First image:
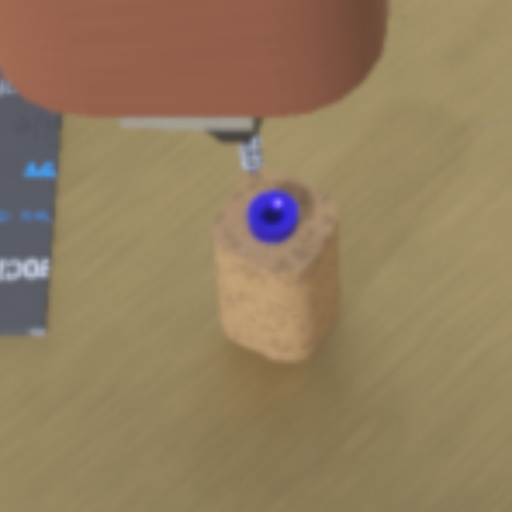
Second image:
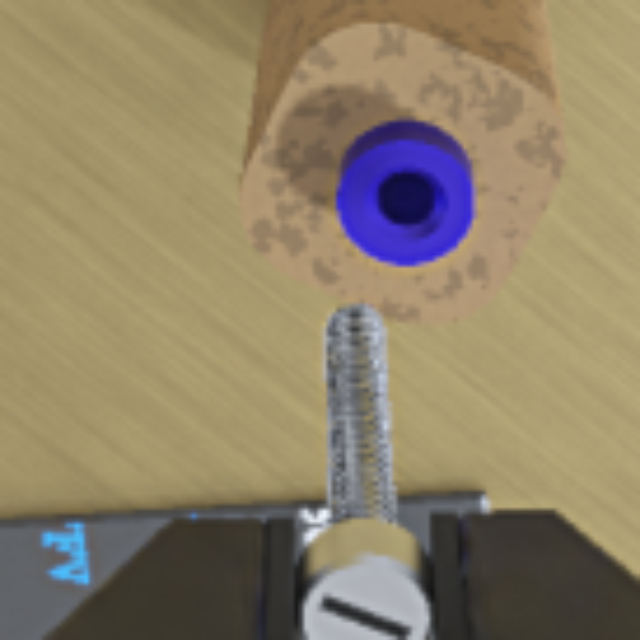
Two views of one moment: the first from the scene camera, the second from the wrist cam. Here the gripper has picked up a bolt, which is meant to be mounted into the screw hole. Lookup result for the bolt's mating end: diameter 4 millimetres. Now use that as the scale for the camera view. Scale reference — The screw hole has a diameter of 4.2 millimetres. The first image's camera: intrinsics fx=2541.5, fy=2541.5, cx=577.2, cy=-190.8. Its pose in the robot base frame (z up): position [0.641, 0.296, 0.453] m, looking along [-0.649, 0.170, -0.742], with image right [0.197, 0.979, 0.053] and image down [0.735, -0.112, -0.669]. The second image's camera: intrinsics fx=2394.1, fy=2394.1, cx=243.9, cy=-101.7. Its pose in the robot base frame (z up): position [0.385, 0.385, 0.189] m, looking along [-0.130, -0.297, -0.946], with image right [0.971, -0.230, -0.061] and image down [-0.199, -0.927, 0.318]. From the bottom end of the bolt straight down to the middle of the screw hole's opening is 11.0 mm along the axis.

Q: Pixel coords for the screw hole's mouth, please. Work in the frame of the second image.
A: (405, 204)

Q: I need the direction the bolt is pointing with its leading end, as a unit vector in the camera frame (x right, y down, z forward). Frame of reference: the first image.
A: [-0.03, 0.64, 0.77]

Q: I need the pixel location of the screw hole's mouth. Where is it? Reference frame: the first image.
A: (272, 212)

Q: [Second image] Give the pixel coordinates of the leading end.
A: (354, 327)

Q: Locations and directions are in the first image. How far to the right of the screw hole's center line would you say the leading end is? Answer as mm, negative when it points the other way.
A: -3.1

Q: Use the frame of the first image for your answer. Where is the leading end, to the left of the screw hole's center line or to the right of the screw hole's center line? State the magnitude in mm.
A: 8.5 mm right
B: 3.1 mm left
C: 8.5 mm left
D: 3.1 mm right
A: B

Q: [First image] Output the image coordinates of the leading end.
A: (252, 164)

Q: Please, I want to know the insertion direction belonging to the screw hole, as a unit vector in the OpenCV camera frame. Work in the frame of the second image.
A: [0.06, -0.32, 0.95]

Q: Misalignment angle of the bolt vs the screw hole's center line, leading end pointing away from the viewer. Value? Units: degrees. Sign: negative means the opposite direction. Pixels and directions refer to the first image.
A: +2

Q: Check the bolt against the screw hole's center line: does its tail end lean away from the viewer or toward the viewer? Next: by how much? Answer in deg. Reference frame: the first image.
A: 2° toward

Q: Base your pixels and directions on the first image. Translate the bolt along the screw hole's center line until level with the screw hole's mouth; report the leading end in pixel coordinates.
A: (255, 196)

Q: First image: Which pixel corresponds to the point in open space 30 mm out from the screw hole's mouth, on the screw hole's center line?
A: (266, 121)

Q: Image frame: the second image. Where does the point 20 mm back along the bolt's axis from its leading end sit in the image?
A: (361, 499)

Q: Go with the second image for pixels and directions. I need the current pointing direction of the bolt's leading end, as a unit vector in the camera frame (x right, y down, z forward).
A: [0.02, -0.34, 0.94]

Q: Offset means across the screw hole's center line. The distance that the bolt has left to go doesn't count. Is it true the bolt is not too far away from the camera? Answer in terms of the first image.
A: No

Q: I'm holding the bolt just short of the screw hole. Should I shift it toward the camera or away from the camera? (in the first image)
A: I should shift it toward the camera.

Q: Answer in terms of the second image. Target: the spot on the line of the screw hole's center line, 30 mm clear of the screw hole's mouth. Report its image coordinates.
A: (407, 430)

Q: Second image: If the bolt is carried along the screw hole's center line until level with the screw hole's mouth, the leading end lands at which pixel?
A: (357, 251)

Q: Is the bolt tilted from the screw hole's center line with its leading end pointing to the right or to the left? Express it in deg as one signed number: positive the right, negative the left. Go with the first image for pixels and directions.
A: +1
